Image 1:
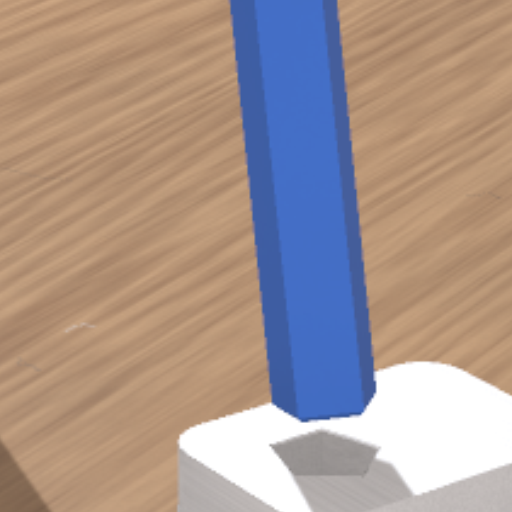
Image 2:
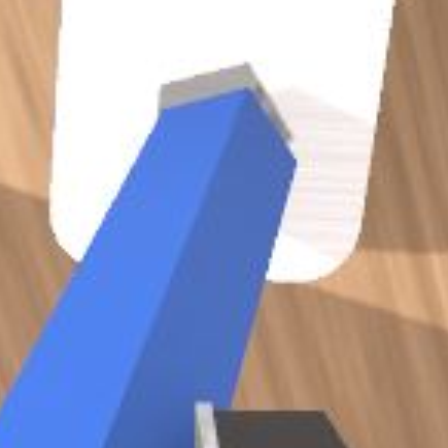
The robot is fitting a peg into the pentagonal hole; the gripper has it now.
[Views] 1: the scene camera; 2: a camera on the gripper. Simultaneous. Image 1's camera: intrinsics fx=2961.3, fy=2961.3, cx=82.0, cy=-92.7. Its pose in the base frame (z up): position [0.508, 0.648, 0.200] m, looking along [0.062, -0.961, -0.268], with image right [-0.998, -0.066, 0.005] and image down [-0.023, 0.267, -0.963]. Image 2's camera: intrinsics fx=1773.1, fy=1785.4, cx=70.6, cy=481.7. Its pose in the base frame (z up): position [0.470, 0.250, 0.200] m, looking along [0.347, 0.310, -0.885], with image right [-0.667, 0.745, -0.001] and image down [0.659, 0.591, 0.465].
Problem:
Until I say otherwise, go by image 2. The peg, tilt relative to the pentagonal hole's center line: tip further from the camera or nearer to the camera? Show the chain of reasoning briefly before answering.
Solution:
Tip at (222, 154)
50 mm back along its center line: (139, 362)
If it were straight, that would be at (275, 371)
The difference has a component of 36.7 px nearer to the camera
At about 12.97 px/mm, that's 36.7 / 12.97 = 2.8 mm
Its rear end leans asin(2.8 / 50) = 3° that way, so its tip points further from the camera
=> Further
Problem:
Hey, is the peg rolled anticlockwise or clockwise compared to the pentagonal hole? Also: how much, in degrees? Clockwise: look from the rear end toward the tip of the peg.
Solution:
4 deg anticlockwise
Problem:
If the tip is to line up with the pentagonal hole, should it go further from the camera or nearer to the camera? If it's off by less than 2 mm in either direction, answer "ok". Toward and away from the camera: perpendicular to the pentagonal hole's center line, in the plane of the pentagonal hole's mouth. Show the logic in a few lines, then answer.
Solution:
Image 2: tip at (222, 154), pentagonal hole at (217, 133)
Image 1: tip at (326, 407), pentagonal hole at (326, 453)
Let g be the gap along the axis, d the offset away from image 2's camera, and s the offset to the right in image 2
s ≈ 0.0 mm
In image 2 it looks 2.0 mm out along the axis: 0.3 g + 0.95 d = 2.0
In image 1 it looks 5.9 mm out along the axis: 0.9 g - 0.37 d - 0.22 s = 5.9
Solving: g = 6.6 mm, d = 0.0 mm
=> ok
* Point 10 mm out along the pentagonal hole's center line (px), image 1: (328, 382)
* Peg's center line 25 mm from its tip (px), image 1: (307, 219)
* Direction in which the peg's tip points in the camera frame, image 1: [0.11, 0.99, 0.11]
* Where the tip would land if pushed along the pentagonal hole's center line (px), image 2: (217, 134)
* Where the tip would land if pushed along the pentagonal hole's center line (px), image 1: (325, 454)
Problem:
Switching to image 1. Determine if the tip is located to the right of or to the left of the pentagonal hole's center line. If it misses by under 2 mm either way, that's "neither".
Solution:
neither
